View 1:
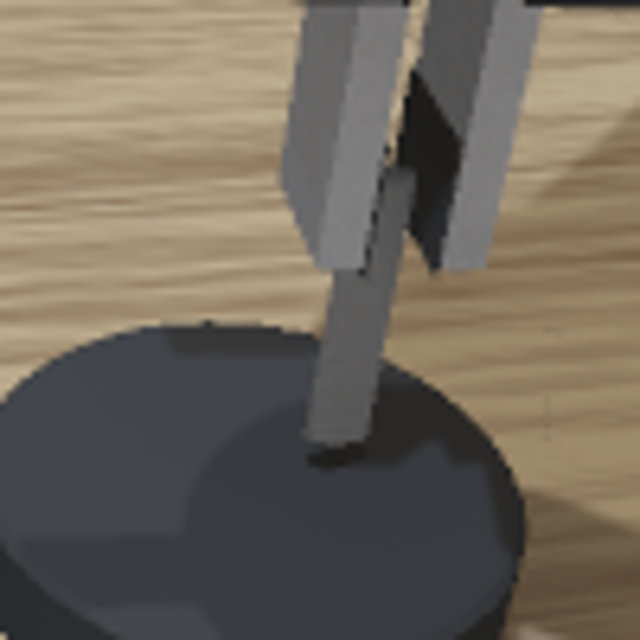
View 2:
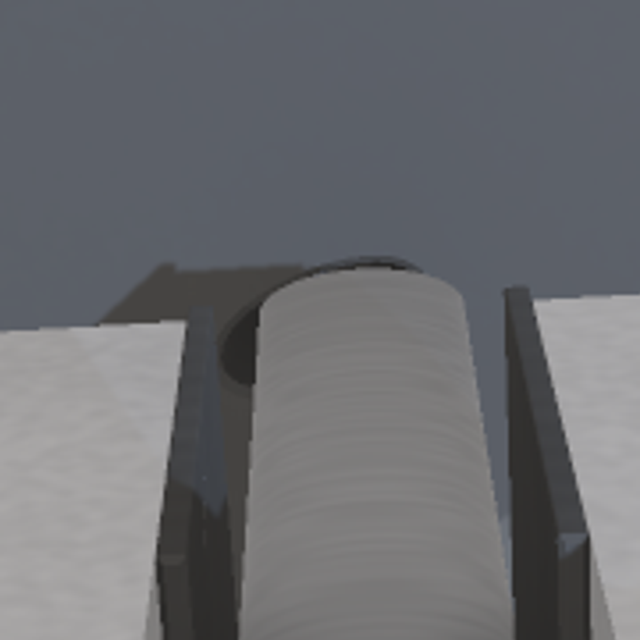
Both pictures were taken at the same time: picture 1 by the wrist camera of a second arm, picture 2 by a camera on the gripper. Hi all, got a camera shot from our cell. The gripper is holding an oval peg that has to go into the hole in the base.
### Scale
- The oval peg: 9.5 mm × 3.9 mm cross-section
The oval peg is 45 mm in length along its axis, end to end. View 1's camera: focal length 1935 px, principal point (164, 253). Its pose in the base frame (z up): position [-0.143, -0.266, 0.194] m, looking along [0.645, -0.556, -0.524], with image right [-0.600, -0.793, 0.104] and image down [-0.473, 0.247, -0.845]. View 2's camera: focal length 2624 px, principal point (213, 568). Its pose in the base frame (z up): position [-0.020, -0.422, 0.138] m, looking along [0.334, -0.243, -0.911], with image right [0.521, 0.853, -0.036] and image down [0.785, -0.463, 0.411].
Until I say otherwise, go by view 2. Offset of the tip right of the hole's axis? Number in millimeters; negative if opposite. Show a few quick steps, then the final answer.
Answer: Tip at (361, 309), hole at (320, 329)
Gap along the axis ≈ 5.9 mm
Pushed straight in, it lands at (359, 270)
Its miss has a component of 40.0 px right
Scale that way ≈ 20.58 px/mm
Offset = 40.0 / 20.58 = 1.9 mm
Answer: 1.9
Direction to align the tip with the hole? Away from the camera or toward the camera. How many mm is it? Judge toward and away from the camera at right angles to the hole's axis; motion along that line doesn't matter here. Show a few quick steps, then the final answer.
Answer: View 2: tip at (361, 309), hole at (320, 329)
View 1: tip at (335, 435), hole at (338, 454)
Let g be the gap along the axis, d the offset away from view 2's camera, and s the offset to the right in view 2
s ≈ 1.9 mm
In view 2 it looks -0.9 mm out along the axis: 0.33 g + 0.94 d - 0.02 s = -0.9
In view 1 it looks 2.7 mm out along the axis: 0.8 g + 0.56 d - 0.19 s = 2.7
Solving: g = 5.9 mm, d = -3.0 mm
Answer: Away, 3.0 mm
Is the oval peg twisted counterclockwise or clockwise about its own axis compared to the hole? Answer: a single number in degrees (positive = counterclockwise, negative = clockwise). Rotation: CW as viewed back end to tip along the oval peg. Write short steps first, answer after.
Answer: Across its tip, its midline runs from (262, 315) to (460, 303)
Matched to the hole, that would run from (271, 349) to (452, 268)
So it's rolled about 22° clockwise
Answer: -22
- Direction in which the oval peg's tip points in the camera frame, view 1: [-0.10, 0.85, 0.52]
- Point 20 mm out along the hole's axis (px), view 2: (321, 485)
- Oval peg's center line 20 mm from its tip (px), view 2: (368, 472)
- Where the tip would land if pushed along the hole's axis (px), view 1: (329, 466)
